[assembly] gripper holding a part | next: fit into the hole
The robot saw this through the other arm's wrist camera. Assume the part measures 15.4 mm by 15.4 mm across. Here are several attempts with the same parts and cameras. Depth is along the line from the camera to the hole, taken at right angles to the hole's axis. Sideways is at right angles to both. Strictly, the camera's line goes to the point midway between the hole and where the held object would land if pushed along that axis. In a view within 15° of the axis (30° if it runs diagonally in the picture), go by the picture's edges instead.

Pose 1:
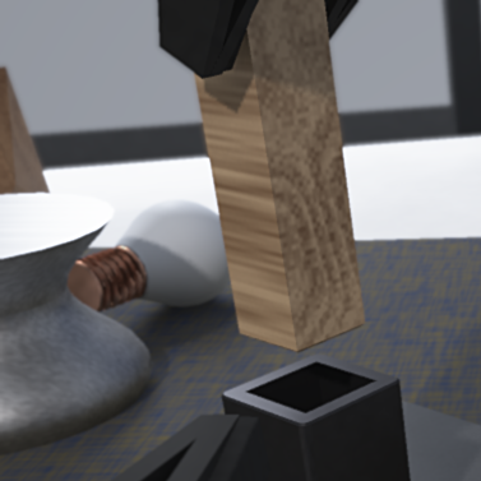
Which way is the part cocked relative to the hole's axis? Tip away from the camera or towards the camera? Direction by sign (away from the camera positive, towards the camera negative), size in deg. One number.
0

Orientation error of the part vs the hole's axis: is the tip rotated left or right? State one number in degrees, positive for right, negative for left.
0

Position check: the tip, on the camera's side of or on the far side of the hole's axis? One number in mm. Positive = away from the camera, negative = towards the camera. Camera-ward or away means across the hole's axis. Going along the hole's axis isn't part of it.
0.0

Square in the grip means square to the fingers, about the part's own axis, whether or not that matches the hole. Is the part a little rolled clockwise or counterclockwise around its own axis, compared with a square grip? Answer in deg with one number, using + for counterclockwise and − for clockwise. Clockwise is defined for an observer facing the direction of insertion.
-16

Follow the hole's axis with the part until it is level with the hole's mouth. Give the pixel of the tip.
[311, 386]

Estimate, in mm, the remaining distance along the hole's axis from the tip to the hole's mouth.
10.7 mm

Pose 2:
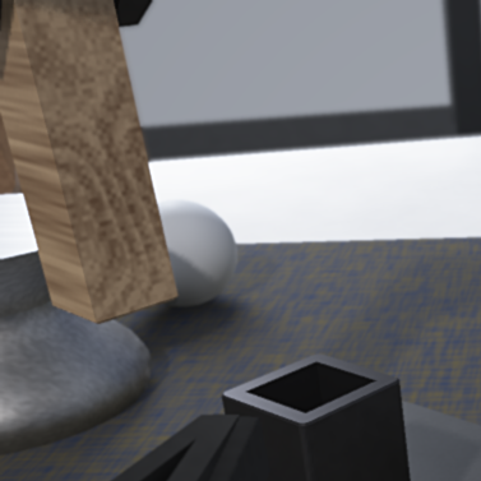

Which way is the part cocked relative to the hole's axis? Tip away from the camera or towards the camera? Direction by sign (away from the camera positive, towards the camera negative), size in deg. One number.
0

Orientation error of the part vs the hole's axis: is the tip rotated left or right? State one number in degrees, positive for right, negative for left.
+1

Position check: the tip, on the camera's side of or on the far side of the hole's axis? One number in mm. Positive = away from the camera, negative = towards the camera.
+14.6

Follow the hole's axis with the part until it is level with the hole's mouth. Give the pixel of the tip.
[133, 384]

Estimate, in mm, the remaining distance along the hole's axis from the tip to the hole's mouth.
15.7 mm

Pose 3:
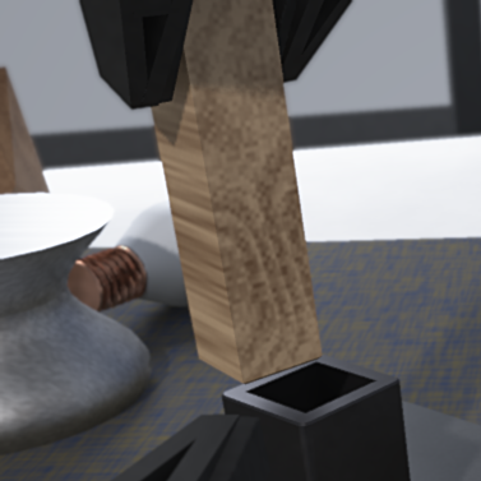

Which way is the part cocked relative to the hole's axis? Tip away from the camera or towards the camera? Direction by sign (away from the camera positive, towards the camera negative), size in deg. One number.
+1

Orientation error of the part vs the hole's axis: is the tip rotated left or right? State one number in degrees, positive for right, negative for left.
0

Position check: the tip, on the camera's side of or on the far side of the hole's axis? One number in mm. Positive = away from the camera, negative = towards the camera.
-0.7

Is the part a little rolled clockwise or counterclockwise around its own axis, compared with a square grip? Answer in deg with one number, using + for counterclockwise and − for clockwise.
-9

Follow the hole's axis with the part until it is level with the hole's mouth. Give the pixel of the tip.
[266, 394]

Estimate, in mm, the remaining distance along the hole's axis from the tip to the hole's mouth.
6.5 mm

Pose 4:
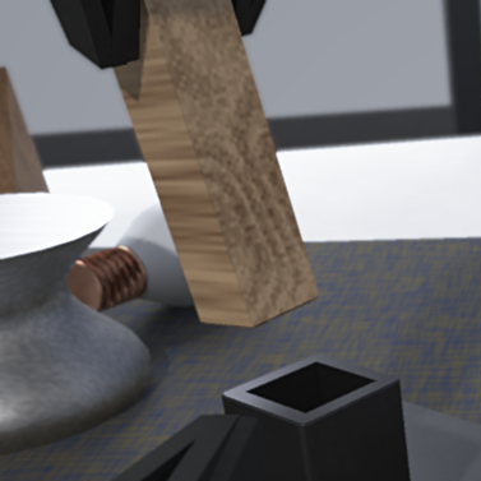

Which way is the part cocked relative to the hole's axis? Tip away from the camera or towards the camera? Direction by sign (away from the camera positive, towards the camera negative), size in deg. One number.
-4

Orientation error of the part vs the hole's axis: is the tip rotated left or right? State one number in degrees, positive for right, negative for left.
+8

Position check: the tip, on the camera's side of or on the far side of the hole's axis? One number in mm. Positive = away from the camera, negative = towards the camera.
+8.8

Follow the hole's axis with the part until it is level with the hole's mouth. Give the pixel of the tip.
[271, 373]

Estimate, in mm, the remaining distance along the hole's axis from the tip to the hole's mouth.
12.3 mm

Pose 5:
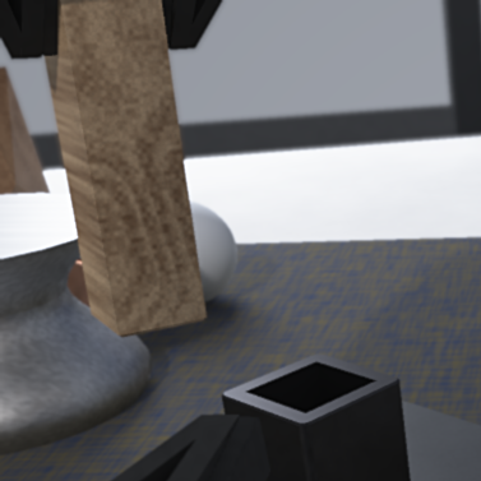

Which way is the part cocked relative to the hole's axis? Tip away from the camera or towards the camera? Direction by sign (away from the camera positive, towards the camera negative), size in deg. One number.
-2

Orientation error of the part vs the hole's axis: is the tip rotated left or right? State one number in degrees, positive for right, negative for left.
-2

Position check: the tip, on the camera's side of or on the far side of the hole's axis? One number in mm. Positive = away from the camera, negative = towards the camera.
+14.9

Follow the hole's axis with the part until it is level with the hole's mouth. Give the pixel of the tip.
[161, 378]

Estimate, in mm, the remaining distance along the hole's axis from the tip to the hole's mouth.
11.8 mm

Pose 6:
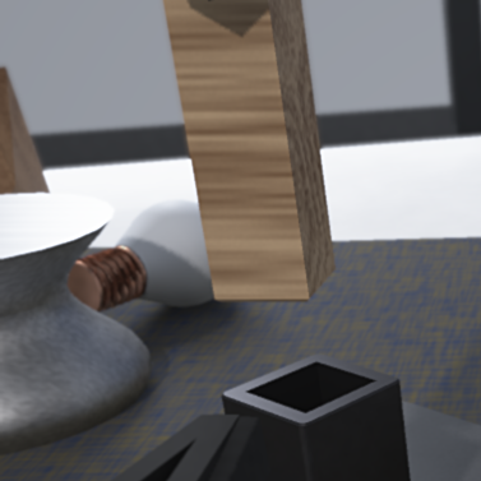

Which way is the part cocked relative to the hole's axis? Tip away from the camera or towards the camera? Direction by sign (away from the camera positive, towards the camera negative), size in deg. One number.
0

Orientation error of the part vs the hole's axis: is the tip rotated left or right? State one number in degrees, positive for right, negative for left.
0

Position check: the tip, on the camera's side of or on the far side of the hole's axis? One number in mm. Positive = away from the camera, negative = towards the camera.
-8.3

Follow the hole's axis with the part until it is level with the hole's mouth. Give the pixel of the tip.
[296, 406]

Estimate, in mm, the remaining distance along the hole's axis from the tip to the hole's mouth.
22.0 mm

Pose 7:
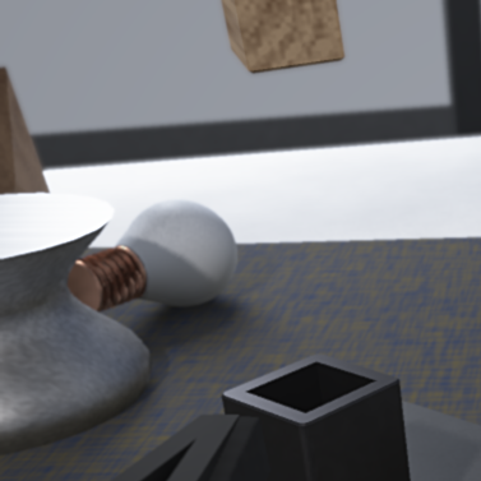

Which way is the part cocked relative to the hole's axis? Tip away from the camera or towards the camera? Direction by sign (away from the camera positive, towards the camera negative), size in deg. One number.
+7

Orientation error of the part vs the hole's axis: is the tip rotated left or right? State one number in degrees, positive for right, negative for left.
+2

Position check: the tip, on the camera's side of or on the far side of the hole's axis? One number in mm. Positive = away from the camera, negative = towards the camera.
+3.5

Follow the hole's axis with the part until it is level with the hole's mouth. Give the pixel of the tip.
[331, 376]

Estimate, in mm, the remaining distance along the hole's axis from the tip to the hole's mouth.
57.4 mm

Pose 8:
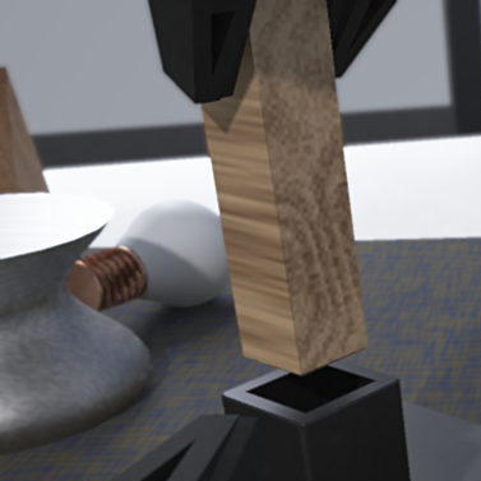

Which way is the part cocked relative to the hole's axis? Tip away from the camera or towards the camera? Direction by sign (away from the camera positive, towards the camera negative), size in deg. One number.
0

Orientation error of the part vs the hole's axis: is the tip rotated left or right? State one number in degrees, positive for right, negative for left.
0

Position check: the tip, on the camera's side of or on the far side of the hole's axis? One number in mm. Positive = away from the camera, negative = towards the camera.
0.0

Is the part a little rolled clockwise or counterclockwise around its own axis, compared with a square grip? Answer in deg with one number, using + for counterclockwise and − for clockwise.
0

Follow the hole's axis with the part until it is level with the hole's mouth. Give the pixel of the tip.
[311, 386]

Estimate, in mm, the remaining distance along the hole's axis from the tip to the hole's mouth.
6.3 mm
